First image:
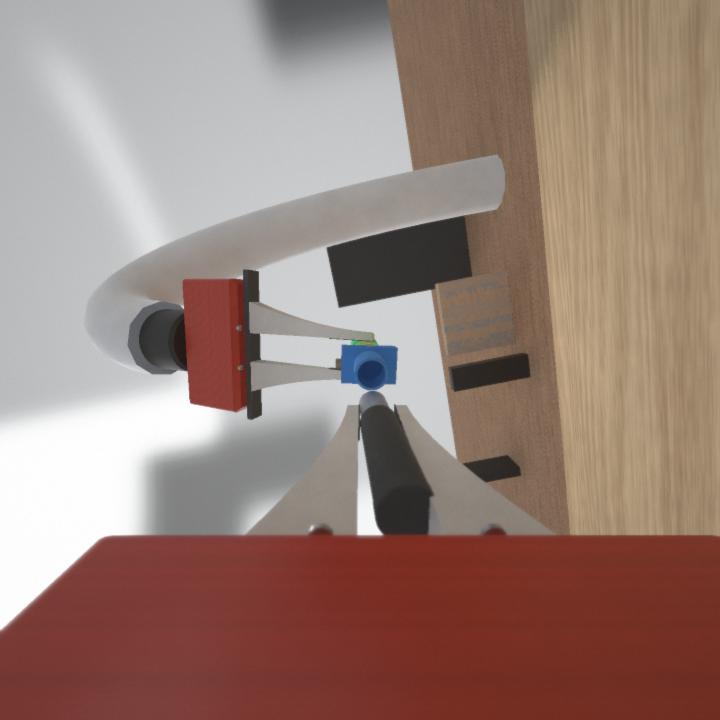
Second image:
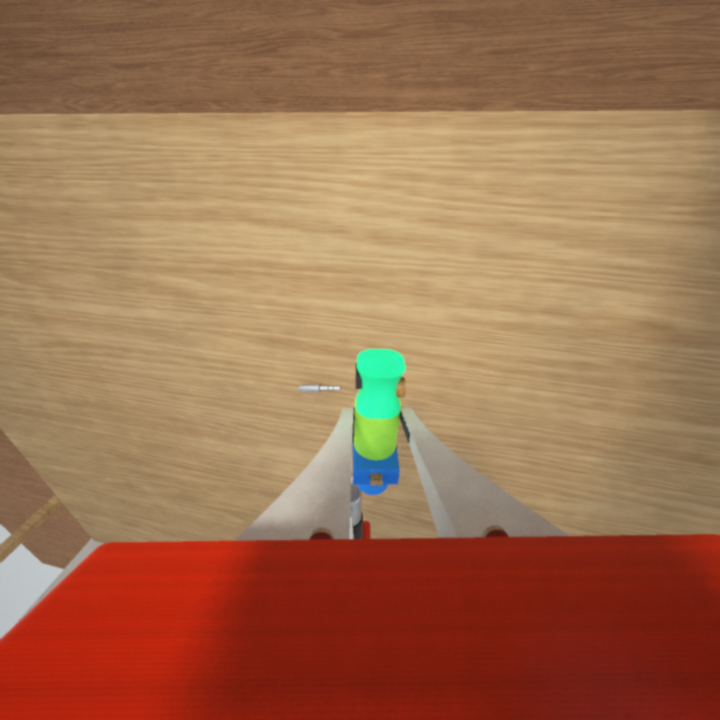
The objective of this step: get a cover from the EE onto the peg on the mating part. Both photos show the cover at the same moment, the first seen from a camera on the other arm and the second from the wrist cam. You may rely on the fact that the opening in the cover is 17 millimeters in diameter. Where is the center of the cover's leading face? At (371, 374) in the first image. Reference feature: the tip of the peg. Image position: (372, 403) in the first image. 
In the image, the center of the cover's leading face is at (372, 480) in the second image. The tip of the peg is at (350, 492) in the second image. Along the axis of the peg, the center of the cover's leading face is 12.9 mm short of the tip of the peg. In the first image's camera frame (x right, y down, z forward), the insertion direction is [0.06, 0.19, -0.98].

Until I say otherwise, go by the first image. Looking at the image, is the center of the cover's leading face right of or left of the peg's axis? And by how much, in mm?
Right, 5.4 mm

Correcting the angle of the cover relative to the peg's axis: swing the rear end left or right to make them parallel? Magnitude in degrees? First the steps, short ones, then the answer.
Leading end at (371, 374)
50 mm back along its center line: (366, 358)
If it were straight, that would be at (365, 358)
The difference has a component of 1.8 px right
At about 1.34 px/mm, that's 1.8 / 1.34 = 1.3 mm
Its rear end leans asin(1.3 / 50) = 1° that way, so its leading end points left
Answer: Left, 1°

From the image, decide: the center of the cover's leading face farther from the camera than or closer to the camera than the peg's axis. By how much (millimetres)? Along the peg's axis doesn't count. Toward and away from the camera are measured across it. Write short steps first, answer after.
The first image: leading end at (371, 374), peg at (372, 403)
The second image: leading end at (372, 480), peg at (350, 492)
Let g be the gap along the axis, d the offset away from the first image's camera, and s the offset to the right in the first image
s ≈ 5.4 mm
In the first image it looks 16.7 mm out along the axis: 0.33 g - 0.94 d + 0.04 s = 16.7
In the second image it looks 6.9 mm out along the axis: 0.53 g + 0.32 d + 0.78 s = 6.9
Solving: g = 12.9 mm, d = -13.0 mm
Answer: Closer, 13.0 mm
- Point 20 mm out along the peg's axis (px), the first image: (369, 393)
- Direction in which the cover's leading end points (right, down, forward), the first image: [0.04, 0.20, -0.98]
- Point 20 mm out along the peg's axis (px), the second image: (349, 474)
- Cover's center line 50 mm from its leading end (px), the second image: (376, 424)
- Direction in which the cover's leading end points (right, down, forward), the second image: [-0.02, 0.82, 0.57]
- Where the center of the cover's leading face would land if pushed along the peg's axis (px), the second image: (371, 492)
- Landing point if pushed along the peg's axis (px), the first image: (373, 379)

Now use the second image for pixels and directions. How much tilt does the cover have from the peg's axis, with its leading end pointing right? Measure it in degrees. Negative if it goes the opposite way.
0
